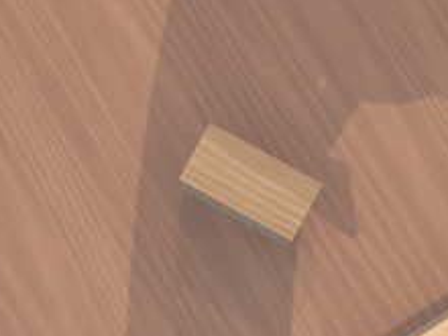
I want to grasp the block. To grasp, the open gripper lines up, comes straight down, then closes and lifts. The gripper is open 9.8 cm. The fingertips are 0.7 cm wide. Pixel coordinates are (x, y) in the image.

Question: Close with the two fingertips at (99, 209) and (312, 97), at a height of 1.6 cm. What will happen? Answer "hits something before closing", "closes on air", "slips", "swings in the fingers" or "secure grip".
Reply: slips
